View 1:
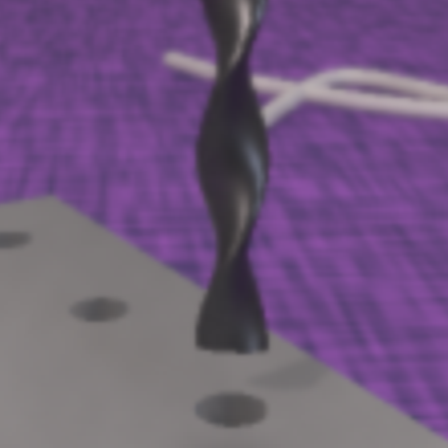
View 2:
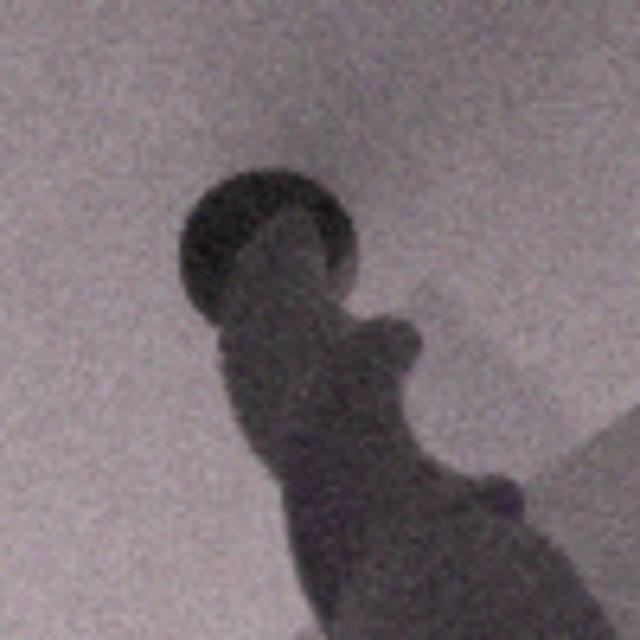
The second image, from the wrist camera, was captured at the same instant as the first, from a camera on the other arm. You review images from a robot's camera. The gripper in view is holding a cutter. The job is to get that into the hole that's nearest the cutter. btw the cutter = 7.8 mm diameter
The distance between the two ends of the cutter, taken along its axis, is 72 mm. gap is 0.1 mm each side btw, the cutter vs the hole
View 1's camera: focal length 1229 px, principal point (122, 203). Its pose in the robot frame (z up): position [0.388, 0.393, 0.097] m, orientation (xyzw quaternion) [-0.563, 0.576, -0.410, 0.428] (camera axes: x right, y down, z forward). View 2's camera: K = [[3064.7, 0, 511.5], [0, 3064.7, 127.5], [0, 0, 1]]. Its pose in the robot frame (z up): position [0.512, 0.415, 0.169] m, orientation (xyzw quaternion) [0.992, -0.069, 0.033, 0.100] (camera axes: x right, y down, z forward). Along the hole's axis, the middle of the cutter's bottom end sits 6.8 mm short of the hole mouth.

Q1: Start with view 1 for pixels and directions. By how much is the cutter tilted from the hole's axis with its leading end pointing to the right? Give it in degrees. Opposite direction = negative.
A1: -1
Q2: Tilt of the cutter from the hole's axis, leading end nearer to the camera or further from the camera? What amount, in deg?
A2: 7° nearer
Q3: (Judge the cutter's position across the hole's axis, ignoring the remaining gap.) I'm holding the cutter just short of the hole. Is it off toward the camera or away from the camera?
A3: It's off away from the camera.
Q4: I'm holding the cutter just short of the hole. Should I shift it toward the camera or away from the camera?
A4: I should shift it toward the camera.
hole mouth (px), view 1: (231, 409)
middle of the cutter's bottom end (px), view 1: (231, 348)
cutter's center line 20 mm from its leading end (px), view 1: (232, 161)
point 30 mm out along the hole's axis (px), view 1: (229, 137)
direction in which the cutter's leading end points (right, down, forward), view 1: [0.01, 0.98, 0.18]
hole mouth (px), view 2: (268, 257)
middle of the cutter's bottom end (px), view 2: (285, 294)
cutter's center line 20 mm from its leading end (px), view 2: (357, 433)
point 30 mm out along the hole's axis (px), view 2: (270, 460)
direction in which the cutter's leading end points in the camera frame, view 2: [-0.20, -0.20, 0.96]
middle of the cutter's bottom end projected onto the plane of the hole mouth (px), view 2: (284, 256)
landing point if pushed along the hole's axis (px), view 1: (231, 406)
